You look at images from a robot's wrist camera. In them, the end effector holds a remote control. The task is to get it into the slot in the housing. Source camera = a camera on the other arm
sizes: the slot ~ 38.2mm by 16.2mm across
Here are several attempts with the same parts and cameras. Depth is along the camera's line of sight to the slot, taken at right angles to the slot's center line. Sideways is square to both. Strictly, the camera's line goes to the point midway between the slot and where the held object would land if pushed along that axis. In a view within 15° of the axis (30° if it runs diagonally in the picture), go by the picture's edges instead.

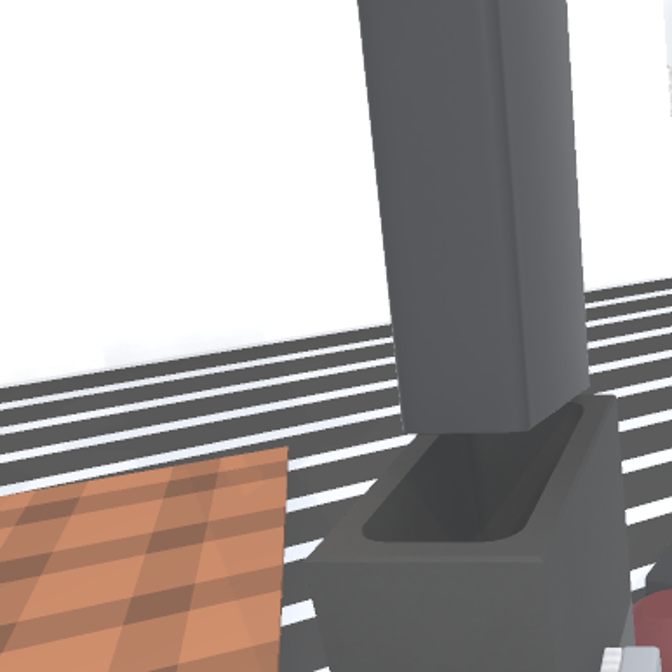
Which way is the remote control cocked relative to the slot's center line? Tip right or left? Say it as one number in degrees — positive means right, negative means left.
-3
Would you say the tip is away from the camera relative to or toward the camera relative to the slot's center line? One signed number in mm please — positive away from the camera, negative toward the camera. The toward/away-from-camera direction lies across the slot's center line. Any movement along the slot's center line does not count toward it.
6.9
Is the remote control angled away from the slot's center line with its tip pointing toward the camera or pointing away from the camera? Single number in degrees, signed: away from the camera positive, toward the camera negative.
-11
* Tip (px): (509, 406)
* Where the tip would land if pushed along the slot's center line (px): (513, 434)

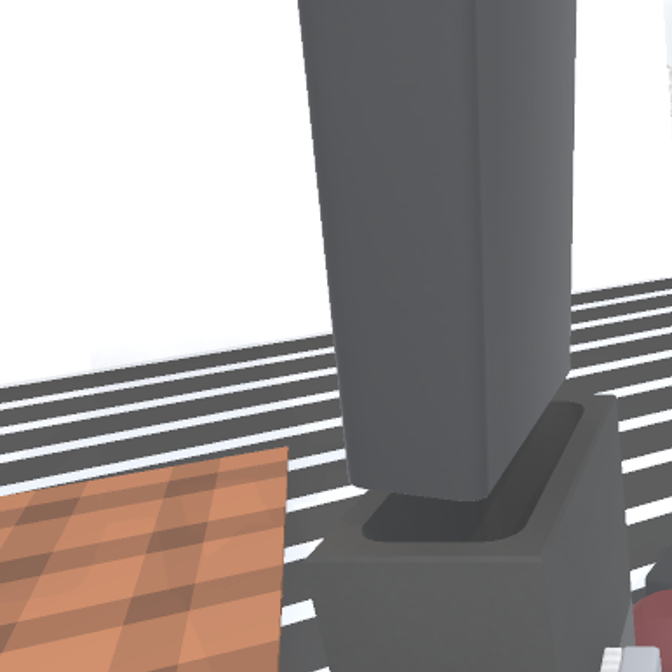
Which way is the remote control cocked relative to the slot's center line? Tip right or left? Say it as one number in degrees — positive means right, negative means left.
-6
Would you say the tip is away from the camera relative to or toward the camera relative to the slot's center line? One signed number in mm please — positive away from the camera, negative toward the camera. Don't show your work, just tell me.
-2.3
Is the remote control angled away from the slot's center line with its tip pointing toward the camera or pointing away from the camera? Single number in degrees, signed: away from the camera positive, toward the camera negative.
5
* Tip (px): (474, 417)
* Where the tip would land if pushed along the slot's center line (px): (482, 469)

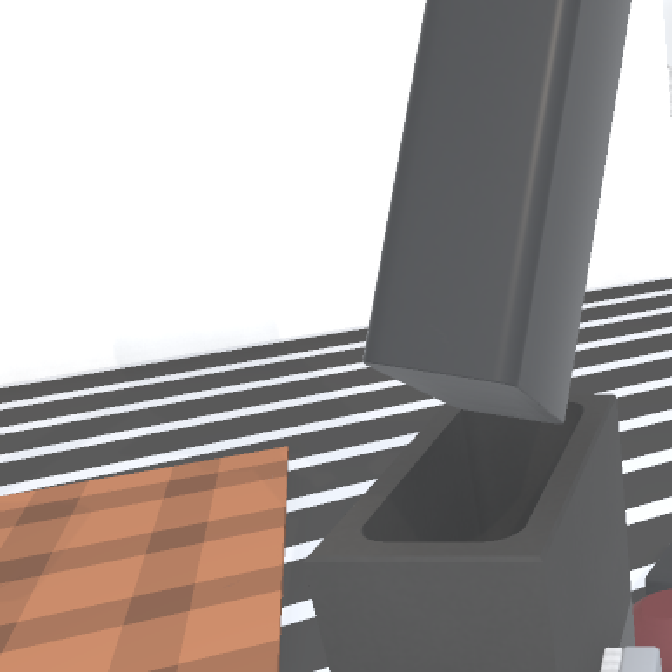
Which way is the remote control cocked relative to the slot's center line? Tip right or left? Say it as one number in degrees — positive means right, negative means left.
-17
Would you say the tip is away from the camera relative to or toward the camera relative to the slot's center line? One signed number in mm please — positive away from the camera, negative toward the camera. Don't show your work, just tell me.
-7.3
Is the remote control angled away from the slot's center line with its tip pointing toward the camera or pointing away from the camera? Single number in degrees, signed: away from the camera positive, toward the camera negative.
-25
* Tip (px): (480, 399)
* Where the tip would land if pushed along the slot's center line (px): (492, 486)

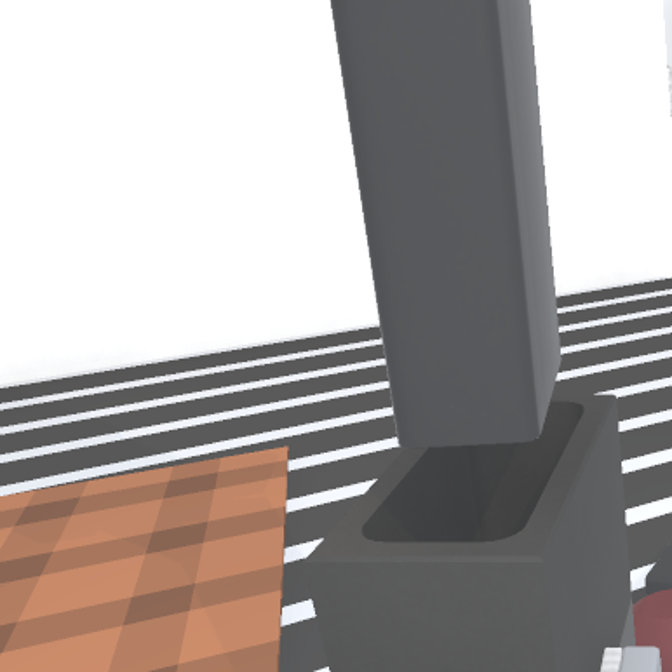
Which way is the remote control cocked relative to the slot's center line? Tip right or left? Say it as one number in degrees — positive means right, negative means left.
-1
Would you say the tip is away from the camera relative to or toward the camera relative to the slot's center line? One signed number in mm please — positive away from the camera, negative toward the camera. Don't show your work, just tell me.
0.2
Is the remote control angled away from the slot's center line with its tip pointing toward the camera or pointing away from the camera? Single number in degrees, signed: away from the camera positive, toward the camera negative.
-5
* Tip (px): (492, 396)
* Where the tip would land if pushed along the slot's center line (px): (500, 458)

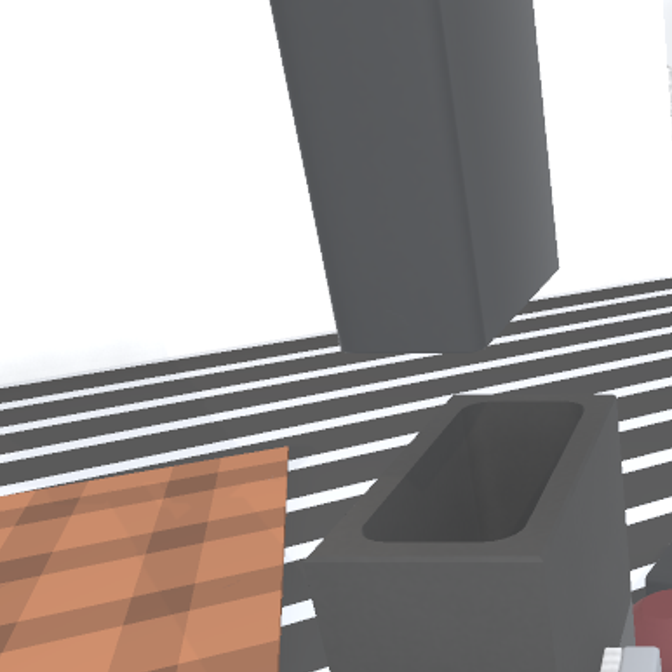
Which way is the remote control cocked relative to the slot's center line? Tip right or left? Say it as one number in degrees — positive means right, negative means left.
0
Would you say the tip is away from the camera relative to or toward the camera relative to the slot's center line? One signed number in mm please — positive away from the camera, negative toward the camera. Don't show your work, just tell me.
0.0
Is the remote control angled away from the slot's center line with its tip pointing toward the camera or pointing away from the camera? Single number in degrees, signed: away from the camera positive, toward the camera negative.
0
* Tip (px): (466, 303)
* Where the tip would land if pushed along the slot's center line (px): (488, 460)

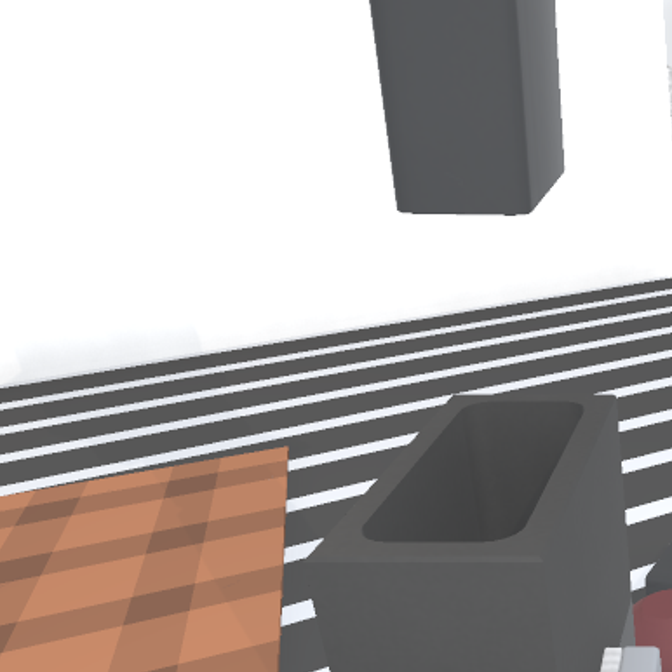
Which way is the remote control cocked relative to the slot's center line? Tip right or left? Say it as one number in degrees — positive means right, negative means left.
-2
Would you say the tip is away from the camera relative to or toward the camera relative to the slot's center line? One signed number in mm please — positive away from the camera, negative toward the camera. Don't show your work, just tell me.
13.7
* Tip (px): (492, 188)
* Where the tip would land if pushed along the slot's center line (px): (520, 414)

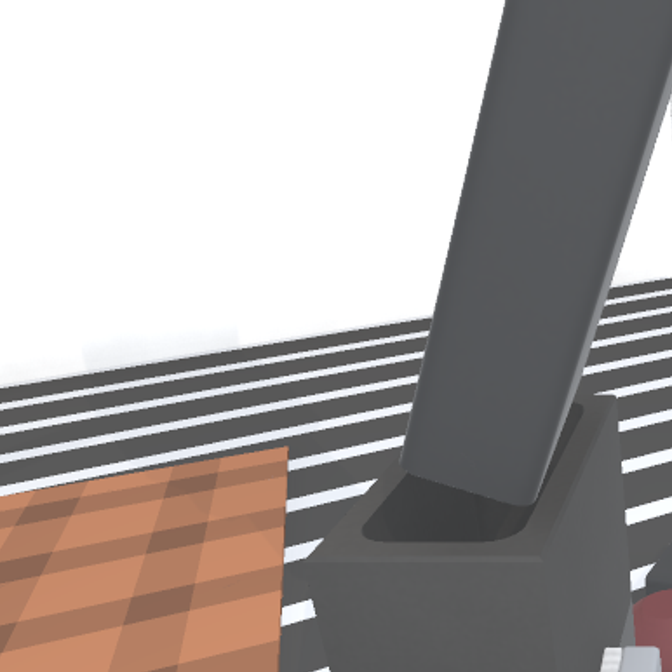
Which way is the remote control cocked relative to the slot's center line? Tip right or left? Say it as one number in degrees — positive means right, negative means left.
-19
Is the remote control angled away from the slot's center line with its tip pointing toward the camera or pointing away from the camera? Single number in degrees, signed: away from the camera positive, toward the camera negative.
10
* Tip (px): (503, 412)
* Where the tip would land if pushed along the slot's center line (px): (510, 460)

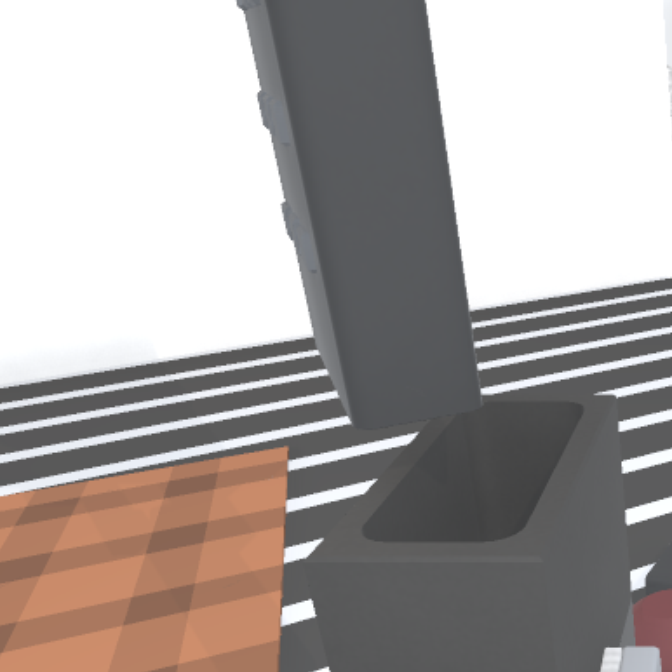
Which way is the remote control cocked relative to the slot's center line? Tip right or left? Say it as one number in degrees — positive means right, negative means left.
0
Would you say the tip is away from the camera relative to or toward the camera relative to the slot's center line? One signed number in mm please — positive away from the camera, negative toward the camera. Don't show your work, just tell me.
12.0
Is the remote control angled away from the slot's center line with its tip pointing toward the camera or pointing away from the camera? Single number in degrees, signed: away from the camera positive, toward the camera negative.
0
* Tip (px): (392, 373)
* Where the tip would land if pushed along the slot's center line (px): (403, 433)
